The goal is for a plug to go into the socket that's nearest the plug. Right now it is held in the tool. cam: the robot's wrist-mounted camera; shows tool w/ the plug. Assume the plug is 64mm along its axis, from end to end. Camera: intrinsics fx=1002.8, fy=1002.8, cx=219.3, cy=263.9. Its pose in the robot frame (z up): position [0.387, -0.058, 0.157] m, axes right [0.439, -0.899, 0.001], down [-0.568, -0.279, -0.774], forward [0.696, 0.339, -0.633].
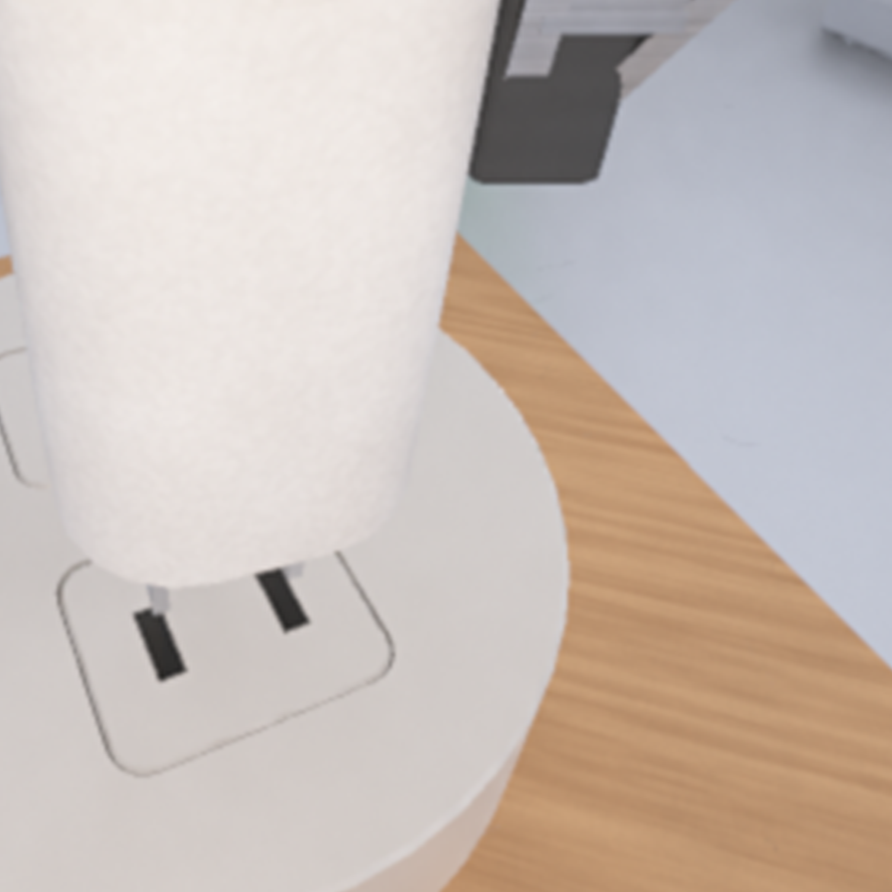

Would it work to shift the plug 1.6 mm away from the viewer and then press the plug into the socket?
Not yet. That move goes the wrong way. Turn the plug 7 deg anticlockwise, as seen from its rear end. Shift the plug 1.6 mm toward the viewer. Then guide it straight in.
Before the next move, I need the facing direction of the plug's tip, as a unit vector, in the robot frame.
[0.00, 0.00, -1.00]
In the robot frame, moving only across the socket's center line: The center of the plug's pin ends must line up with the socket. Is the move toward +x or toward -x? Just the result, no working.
-x
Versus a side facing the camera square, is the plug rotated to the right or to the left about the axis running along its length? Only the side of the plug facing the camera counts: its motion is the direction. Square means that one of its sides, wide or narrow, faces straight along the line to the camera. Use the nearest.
Right
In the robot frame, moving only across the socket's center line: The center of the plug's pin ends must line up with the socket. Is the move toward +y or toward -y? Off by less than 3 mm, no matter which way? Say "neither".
neither
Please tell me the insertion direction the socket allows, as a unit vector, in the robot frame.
[0.00, 0.00, -1.00]
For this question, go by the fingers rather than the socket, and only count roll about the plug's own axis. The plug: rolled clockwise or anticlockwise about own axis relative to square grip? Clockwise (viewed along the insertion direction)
Anticlockwise
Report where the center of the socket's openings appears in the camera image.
x=221, y=618
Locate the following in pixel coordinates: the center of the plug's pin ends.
x=219, y=568
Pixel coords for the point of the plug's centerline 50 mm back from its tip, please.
x=220, y=103
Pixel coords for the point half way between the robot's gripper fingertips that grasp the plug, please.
x=219, y=144
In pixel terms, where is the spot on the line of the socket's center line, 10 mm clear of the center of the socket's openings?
x=221, y=557
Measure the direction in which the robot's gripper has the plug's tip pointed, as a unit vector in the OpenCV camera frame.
[0.00, 0.77, 0.63]
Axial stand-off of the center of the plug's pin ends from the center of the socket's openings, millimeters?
5.8 mm
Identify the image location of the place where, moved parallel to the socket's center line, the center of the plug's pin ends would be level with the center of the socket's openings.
x=219, y=603
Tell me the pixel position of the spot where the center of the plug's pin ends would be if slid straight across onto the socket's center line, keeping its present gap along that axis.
x=221, y=583
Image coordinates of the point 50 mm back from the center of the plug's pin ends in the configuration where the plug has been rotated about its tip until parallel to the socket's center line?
x=221, y=102
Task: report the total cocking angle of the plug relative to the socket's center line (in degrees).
0 deg
